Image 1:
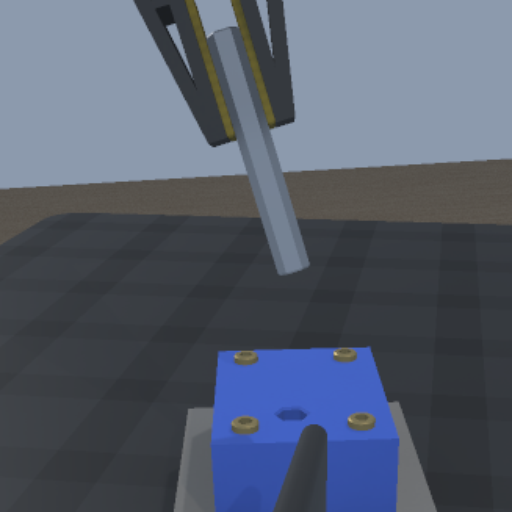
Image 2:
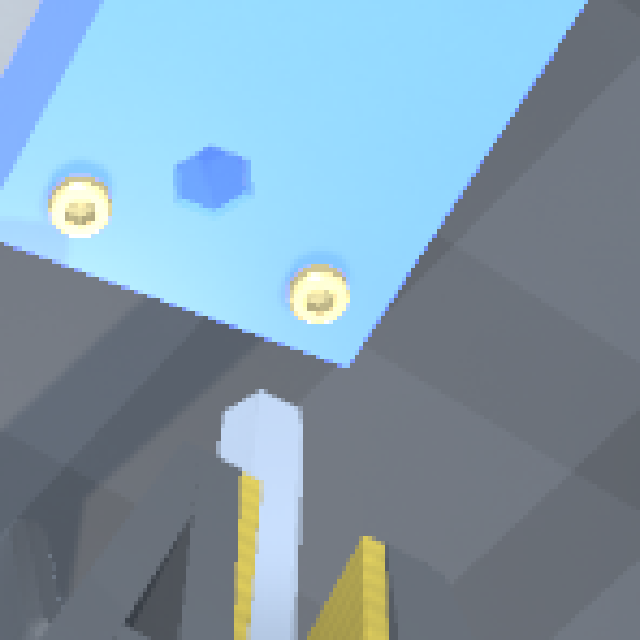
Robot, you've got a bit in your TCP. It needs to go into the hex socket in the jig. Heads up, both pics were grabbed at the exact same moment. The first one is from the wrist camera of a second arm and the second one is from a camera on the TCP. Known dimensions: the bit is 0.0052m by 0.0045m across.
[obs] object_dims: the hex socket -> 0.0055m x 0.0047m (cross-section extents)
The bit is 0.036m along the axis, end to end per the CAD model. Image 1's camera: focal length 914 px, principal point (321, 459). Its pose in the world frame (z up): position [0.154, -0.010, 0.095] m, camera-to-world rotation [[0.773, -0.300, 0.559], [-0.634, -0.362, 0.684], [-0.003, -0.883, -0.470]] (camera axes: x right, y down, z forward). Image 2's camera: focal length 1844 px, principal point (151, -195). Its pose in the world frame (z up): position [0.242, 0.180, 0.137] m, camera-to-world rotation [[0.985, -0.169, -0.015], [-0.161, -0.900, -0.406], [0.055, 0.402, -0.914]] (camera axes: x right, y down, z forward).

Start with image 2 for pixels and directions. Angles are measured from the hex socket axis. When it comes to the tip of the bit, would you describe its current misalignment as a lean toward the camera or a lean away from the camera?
Away
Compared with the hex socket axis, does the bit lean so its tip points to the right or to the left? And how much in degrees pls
Right, 6.4 degrees
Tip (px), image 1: (294, 271)
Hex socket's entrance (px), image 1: (292, 413)
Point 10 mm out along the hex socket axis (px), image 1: (291, 358)
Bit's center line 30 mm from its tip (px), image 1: (235, 75)
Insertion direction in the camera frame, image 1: [0.00, 0.88, 0.47]
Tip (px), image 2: (263, 430)
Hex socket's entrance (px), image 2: (212, 182)
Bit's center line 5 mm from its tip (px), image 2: (260, 469)
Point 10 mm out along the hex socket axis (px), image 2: (225, 271)
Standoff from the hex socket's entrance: 25 mm
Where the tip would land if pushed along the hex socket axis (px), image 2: (225, 182)
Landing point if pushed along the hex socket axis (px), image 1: (296, 412)
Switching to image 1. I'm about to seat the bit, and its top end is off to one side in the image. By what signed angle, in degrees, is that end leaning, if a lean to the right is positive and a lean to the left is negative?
-16.1°
